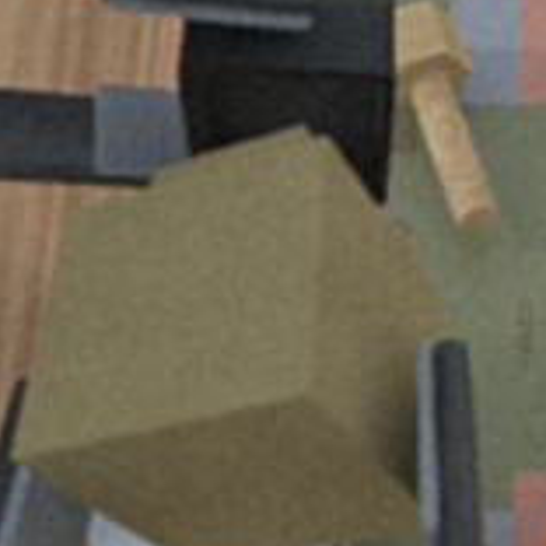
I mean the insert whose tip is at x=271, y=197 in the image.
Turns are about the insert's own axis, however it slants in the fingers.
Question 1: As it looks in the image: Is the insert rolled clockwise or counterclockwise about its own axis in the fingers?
counterclockwise
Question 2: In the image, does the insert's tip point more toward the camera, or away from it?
away
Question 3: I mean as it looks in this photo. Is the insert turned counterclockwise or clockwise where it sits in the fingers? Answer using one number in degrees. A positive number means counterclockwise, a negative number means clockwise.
+17
